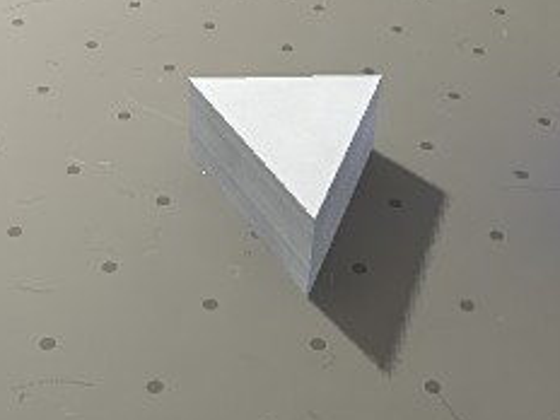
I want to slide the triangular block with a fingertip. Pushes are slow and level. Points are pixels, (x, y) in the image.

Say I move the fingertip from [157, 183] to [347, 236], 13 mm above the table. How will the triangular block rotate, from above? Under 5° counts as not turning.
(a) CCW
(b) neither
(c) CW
a
